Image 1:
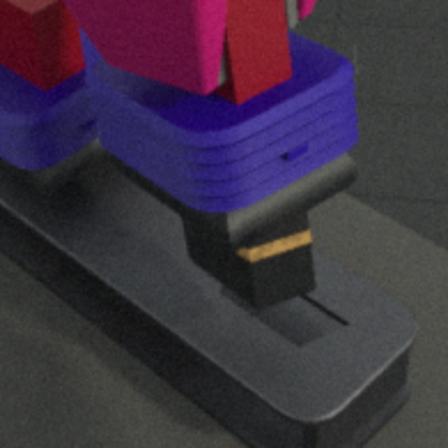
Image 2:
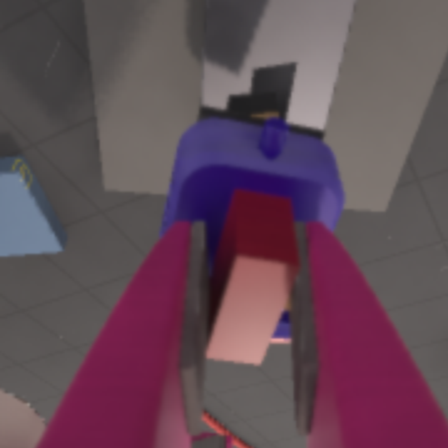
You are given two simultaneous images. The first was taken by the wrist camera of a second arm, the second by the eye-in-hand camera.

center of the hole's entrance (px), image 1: (277, 303)
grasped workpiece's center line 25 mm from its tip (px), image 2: (243, 199)

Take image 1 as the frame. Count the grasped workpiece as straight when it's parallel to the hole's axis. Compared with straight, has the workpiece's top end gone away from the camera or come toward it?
Away

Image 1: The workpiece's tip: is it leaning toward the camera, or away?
toward
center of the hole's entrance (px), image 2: (269, 103)
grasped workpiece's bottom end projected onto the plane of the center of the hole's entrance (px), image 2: (241, 99)
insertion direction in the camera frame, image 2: [0.01, -0.77, 0.64]
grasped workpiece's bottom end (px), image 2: (240, 133)
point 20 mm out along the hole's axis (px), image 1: (275, 220)
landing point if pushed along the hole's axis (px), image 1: (247, 323)
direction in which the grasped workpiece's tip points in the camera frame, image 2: [-0.04, -0.66, 0.75]
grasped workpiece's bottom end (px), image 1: (245, 272)
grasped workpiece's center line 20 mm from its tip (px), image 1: (230, 172)

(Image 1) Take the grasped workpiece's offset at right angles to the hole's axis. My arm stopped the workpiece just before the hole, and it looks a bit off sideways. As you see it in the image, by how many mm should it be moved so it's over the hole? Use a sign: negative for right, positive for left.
-5.2 mm

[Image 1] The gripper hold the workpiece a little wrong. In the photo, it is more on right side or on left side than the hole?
Left side
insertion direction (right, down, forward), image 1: [0.08, 0.75, 0.65]
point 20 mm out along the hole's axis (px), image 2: (269, 159)

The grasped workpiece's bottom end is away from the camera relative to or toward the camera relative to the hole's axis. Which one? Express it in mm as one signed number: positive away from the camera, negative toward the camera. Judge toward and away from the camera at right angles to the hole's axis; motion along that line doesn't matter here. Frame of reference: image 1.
-4.5

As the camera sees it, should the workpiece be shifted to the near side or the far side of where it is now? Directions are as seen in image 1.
the far side

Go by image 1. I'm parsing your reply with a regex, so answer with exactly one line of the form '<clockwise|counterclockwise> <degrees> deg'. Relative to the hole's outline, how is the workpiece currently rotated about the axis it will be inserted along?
clockwise 8 deg

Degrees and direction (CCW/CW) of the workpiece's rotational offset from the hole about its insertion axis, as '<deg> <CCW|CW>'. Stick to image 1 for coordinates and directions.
8 CW

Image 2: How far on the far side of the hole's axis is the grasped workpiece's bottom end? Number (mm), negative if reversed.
-1.4

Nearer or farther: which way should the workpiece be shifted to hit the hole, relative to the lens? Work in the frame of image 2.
Farther
